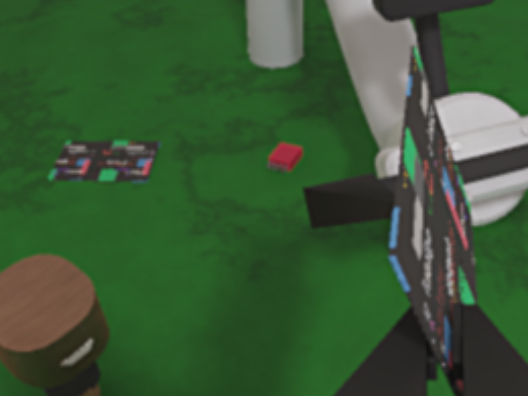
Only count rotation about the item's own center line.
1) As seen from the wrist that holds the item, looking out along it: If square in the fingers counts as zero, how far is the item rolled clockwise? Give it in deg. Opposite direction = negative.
-17
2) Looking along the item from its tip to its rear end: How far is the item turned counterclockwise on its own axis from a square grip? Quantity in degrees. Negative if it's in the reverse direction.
-17
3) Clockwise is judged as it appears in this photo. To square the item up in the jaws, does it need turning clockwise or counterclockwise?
Clockwise
